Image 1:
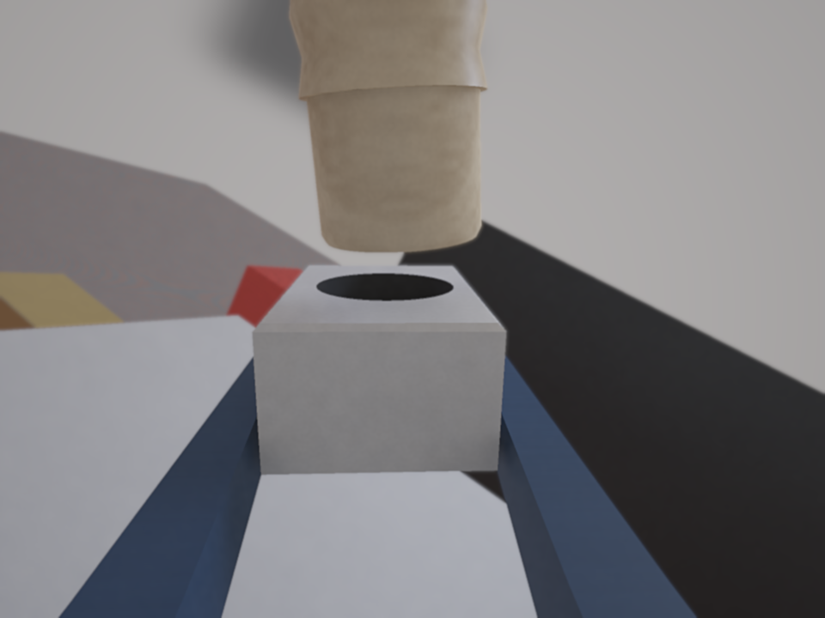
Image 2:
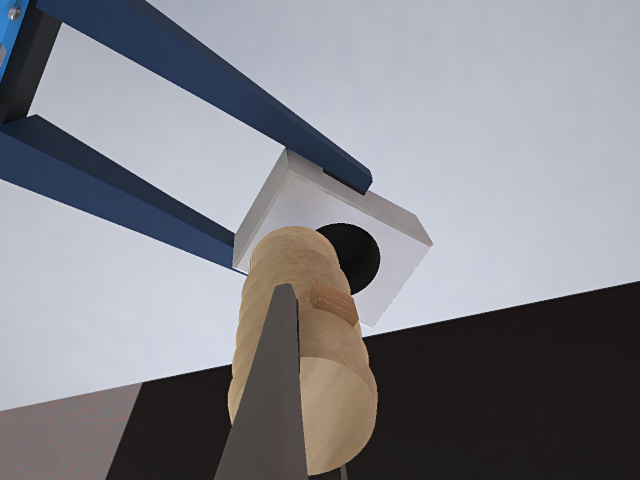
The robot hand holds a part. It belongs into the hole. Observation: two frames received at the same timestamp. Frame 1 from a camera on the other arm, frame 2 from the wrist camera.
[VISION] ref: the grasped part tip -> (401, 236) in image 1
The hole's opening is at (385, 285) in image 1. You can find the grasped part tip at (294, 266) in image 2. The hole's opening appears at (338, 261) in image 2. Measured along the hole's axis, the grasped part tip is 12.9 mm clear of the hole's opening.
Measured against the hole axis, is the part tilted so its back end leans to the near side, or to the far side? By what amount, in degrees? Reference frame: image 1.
near side, 4°
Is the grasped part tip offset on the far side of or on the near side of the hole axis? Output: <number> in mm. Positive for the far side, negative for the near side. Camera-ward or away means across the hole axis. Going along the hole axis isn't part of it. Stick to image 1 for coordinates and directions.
-17
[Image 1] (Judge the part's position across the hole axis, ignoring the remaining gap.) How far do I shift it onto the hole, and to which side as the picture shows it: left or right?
3 mm to the left
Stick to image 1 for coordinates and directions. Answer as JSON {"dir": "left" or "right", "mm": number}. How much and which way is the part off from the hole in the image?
{"dir": "right", "mm": 3}
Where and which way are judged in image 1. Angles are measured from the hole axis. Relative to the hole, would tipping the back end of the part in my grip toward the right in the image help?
Yes
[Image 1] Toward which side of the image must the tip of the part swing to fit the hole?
Left
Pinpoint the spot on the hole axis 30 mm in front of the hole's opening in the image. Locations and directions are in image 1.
(385, 145)
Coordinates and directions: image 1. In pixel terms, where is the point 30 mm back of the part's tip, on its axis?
(391, 57)
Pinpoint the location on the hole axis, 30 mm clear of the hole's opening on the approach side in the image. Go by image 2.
(350, 308)
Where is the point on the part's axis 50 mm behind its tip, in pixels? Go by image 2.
(299, 346)
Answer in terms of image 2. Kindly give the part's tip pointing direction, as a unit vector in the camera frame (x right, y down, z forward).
[-0.07, -0.36, 0.93]
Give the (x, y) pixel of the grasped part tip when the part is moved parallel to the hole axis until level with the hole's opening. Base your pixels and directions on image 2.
(292, 248)
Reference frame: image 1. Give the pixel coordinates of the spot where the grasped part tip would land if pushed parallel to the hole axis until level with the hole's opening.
(400, 303)
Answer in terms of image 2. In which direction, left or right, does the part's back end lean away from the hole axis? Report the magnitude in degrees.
left, 1°
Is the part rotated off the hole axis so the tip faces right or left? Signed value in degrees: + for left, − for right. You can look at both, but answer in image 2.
-1
